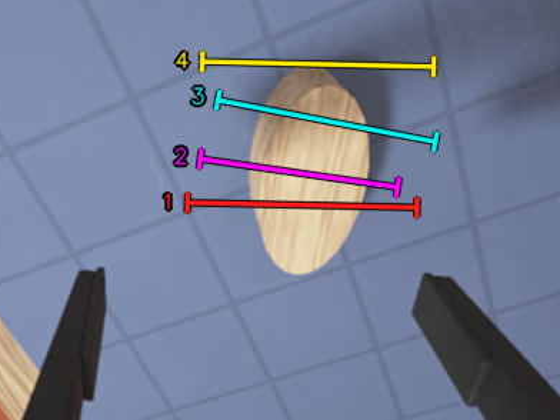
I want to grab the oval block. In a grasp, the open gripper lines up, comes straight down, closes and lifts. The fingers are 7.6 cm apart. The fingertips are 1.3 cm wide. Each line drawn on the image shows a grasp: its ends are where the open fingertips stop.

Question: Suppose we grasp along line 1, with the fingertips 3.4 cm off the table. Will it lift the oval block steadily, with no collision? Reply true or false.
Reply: false
